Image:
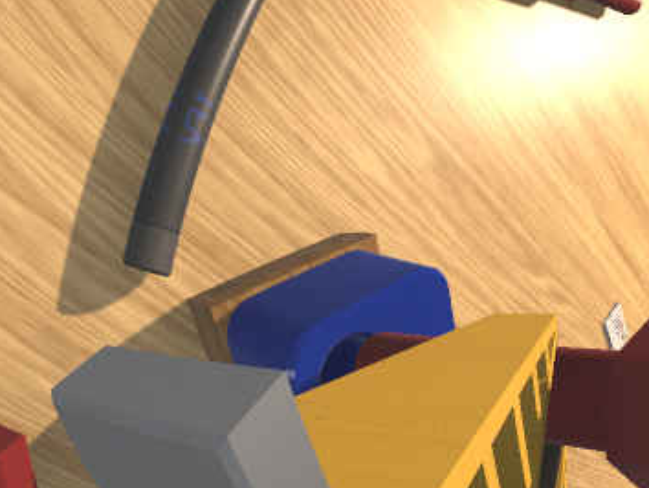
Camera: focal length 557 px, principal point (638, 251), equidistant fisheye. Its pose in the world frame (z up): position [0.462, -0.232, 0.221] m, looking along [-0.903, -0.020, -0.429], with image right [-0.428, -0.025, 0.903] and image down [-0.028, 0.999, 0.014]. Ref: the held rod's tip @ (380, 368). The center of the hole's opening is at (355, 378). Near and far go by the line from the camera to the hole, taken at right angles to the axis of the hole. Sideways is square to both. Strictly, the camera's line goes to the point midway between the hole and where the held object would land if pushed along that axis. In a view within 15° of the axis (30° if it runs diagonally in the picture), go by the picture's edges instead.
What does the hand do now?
Tilt the held rod's tail end 8 deg toward the bottom of the picture and 8 deg to the far side, pivoting on its tip. Move the held rod 5 mm toward the bottom of the picture and 6 mm to the near side. Then push it straight in.
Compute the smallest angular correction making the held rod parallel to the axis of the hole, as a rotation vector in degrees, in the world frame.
[-11, -4, 0]
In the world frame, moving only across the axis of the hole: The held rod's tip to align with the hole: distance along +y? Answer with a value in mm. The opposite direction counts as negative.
2
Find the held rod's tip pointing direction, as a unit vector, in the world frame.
[-0.02, 0.05, -1.00]
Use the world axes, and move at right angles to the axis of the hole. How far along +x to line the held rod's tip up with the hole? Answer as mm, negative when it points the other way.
7
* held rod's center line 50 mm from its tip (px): (517, 390)
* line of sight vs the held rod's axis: 37 deg
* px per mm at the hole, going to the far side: 2.7
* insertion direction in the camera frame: [-0.91, -0.15, 0.38]
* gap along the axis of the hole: 2 mm
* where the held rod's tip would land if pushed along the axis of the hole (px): (376, 366)
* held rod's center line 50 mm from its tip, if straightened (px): (525, 425)
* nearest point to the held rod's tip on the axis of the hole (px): (359, 379)
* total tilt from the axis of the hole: 11 deg
